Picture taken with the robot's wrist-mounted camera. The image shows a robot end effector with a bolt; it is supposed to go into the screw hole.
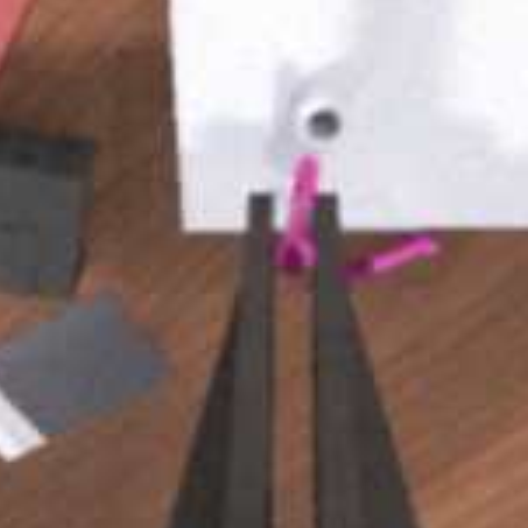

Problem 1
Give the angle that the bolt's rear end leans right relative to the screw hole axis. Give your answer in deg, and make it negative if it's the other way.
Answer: -4.6

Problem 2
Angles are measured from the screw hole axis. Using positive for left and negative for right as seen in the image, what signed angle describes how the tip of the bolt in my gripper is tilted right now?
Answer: -4.6°

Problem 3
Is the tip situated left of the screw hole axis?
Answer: Yes

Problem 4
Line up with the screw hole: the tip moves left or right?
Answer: Right

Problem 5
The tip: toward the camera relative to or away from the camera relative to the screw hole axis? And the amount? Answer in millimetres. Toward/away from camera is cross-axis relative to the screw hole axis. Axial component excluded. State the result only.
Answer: 5 mm away

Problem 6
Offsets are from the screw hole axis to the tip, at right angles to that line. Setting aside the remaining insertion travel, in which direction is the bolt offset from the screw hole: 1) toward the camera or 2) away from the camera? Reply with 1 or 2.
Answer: 2

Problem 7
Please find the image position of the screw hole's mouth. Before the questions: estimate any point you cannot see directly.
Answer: [323, 125]

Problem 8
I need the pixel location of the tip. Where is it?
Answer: [309, 166]

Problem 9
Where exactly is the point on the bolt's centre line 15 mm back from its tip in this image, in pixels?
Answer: [300, 215]

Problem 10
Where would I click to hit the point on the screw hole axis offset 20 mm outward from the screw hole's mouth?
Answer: [327, 187]

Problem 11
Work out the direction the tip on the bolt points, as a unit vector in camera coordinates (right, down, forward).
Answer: [0.08, -0.42, 0.90]

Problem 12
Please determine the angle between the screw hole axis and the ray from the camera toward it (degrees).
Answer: 19.9

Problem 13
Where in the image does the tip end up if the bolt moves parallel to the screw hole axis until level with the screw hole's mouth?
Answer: [309, 166]

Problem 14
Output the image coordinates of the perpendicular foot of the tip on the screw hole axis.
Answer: [323, 126]
